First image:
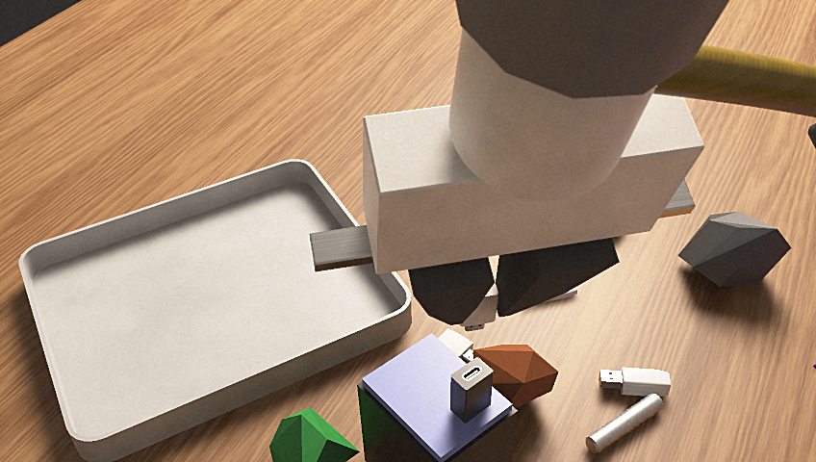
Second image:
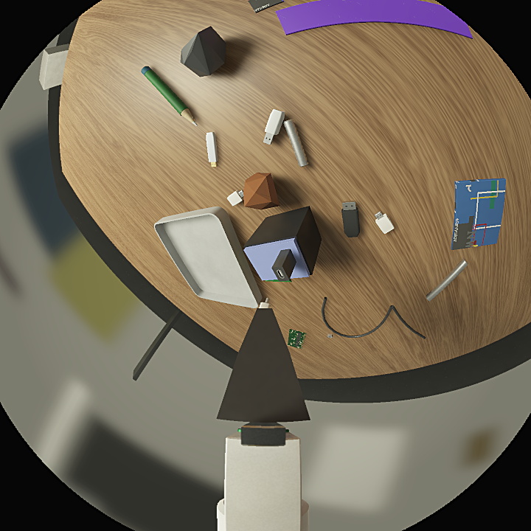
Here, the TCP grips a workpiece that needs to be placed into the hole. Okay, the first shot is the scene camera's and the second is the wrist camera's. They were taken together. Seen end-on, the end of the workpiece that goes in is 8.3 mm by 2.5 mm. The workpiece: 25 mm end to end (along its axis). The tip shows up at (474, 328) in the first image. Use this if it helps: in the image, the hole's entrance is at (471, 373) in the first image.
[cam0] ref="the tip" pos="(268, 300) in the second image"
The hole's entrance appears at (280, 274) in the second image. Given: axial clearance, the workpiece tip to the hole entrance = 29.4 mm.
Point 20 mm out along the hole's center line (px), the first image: (473, 343)
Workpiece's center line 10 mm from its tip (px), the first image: (476, 313)
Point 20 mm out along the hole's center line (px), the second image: (272, 291)
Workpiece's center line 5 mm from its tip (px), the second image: (266, 306)
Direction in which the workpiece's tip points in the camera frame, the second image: [0.25, -0.63, 0.74]
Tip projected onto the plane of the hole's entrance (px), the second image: (280, 274)
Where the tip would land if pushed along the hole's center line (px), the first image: (472, 373)
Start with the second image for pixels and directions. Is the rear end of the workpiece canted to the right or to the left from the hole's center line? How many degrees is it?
Right, 6°
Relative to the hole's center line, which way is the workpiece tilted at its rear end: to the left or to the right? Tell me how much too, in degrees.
Right, 6°
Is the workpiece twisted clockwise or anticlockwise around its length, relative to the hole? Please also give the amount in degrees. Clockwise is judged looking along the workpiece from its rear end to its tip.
Clockwise, 28°
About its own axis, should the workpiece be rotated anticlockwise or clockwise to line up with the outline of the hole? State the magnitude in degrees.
Anticlockwise, 28°
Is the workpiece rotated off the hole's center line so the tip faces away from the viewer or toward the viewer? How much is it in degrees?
Away, 2°
